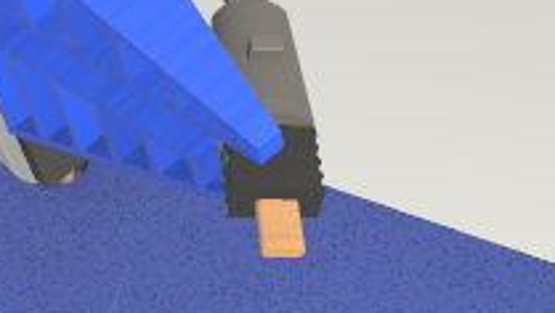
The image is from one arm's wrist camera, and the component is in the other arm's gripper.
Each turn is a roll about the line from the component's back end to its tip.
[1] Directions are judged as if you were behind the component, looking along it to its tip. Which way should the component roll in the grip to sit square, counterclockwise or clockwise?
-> clockwise

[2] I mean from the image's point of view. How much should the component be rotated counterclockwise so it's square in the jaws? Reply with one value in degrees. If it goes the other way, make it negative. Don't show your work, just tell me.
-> 18

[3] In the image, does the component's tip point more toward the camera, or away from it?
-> toward

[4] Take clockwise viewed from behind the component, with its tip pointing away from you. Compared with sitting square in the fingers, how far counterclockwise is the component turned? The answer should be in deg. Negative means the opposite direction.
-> 18
